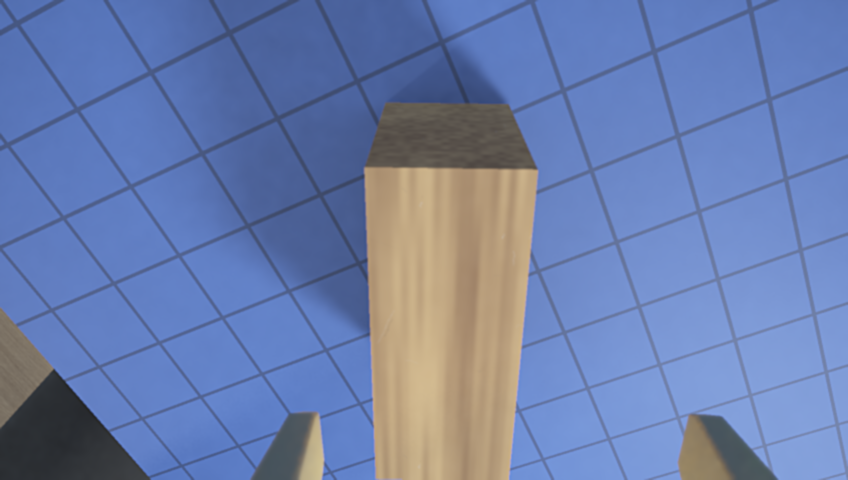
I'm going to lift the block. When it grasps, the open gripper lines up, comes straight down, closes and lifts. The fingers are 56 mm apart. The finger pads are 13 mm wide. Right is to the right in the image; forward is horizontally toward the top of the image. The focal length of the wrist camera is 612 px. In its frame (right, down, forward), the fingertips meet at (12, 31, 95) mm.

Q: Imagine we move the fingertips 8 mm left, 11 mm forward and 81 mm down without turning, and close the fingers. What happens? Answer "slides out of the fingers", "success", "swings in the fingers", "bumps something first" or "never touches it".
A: success

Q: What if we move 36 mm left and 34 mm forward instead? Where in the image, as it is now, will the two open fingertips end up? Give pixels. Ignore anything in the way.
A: (28, 236) and (451, 237)

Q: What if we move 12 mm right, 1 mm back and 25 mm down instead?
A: (406, 347) and (697, 348)
